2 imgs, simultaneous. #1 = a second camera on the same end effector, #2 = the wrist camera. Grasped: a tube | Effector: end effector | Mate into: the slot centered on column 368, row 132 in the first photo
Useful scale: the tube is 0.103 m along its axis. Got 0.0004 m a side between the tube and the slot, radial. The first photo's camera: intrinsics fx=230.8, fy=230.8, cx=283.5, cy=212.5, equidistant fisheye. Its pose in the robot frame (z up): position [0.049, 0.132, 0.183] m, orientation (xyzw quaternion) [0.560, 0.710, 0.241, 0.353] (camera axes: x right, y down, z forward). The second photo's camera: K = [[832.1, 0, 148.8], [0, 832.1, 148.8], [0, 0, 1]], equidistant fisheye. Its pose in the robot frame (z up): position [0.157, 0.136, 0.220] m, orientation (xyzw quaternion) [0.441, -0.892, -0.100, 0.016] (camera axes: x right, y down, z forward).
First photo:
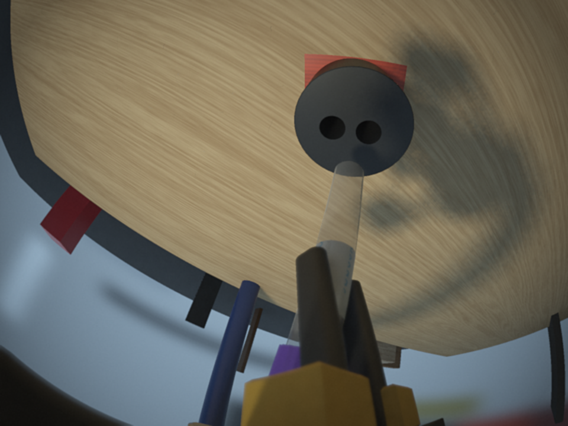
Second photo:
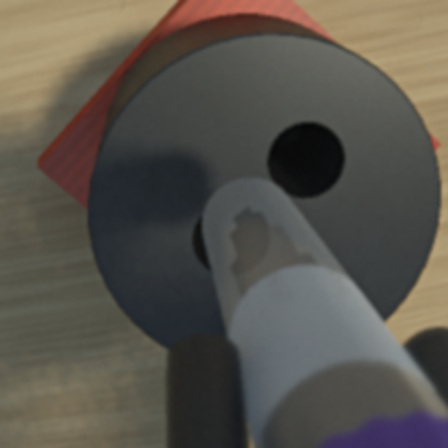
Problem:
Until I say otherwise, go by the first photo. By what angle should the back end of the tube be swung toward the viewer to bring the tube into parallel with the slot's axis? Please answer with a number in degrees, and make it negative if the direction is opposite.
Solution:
+2
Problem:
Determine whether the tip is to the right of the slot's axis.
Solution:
no
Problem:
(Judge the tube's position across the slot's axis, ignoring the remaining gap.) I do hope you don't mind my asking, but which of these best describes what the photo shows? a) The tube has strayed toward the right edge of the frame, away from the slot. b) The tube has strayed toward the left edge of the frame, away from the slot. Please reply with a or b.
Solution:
b
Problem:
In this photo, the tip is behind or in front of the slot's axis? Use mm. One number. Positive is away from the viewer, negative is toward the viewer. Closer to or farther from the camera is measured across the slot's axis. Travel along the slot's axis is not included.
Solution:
+7.9
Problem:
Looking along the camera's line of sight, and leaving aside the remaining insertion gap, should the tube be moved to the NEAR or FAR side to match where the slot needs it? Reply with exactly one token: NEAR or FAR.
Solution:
NEAR
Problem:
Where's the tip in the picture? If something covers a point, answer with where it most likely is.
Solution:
(349, 172)
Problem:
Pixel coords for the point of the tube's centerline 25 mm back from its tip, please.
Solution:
(344, 205)
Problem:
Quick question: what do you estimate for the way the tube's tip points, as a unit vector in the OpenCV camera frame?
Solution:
[0.30, -0.71, 0.63]
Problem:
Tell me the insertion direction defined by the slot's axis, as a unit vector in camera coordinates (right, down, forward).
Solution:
[0.24, -0.69, 0.69]
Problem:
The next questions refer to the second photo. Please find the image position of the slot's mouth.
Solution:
(231, 239)
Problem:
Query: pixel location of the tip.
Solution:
(248, 222)
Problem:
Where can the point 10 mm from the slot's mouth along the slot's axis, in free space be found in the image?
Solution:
(235, 256)
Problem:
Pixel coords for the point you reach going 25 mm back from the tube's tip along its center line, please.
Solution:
(269, 265)
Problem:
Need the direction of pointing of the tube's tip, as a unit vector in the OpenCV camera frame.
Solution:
[0.00, -0.15, 0.99]
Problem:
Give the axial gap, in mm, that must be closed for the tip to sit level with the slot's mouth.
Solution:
32.5 mm
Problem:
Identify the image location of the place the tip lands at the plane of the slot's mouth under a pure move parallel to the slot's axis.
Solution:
(230, 170)
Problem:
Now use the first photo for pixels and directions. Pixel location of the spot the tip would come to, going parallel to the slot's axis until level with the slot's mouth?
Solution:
(349, 144)
